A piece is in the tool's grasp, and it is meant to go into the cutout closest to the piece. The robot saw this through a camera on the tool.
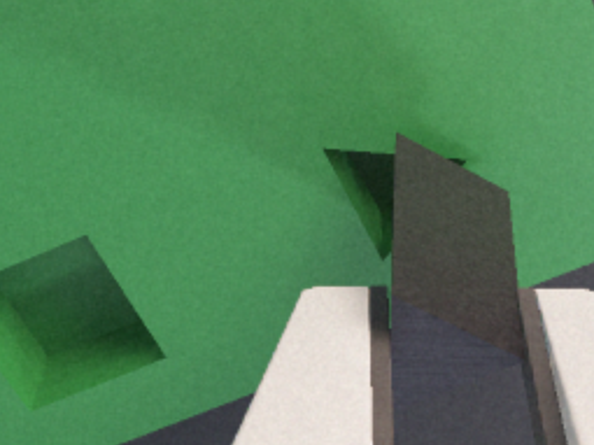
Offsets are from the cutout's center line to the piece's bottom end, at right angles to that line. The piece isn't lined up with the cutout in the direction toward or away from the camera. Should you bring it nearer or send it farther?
Farther

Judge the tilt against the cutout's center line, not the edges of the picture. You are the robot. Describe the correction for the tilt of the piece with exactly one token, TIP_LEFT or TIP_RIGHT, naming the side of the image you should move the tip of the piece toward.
TIP_LEFT

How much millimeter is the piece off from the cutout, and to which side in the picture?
4.6 mm to the right

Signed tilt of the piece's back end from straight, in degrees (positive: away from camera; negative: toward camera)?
+5°

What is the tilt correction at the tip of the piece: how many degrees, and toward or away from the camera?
5° away from the camera

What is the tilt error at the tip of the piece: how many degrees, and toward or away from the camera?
5° toward the camera

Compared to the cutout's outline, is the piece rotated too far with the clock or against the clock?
with
